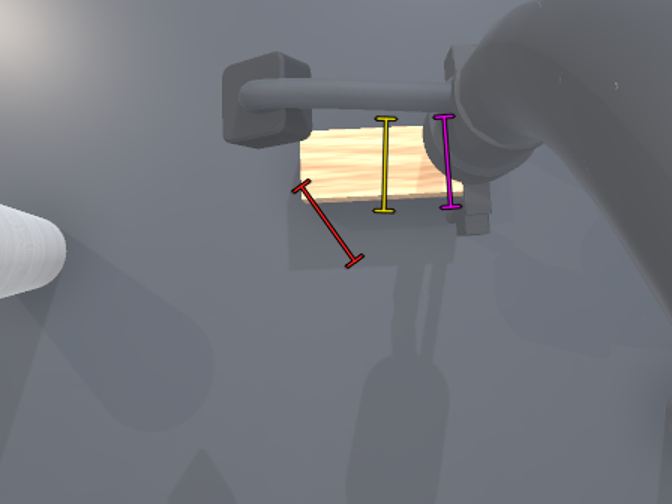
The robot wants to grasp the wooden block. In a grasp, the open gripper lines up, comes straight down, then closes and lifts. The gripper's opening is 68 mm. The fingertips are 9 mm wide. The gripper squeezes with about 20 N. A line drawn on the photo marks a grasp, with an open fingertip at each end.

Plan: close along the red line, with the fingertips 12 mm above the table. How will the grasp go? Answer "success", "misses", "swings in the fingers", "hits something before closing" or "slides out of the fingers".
hits something before closing
